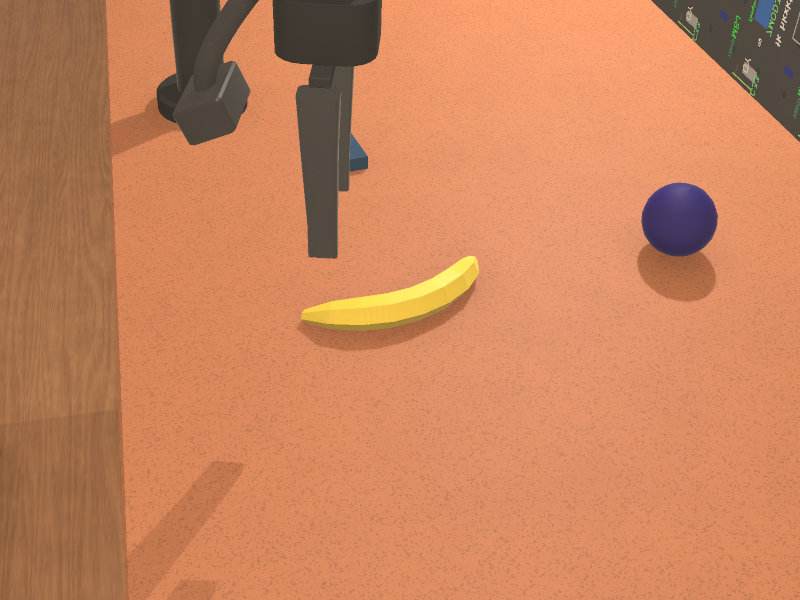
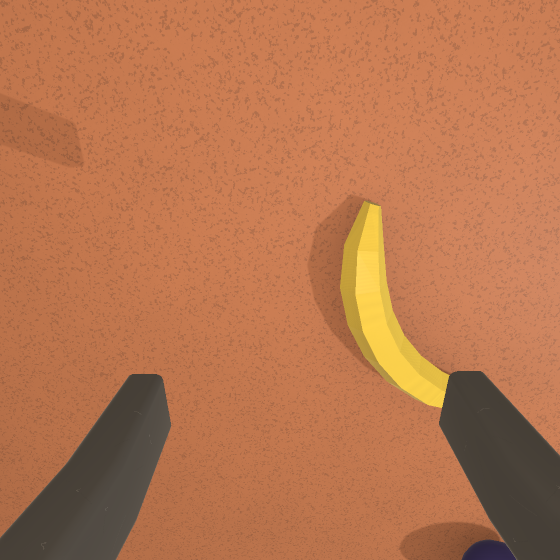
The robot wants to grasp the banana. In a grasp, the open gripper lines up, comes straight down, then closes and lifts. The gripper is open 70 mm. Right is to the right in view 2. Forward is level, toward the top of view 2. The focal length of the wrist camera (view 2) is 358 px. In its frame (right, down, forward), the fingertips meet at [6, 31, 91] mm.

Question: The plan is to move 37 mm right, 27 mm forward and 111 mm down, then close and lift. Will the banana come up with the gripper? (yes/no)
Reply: no
